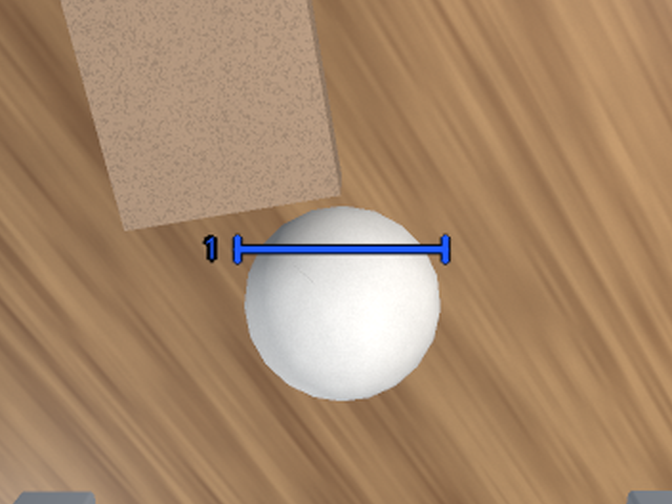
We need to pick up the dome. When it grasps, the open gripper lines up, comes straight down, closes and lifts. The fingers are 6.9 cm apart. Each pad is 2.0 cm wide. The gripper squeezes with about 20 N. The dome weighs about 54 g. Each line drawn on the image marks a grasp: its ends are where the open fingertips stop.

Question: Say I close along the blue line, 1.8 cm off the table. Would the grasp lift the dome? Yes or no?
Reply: No
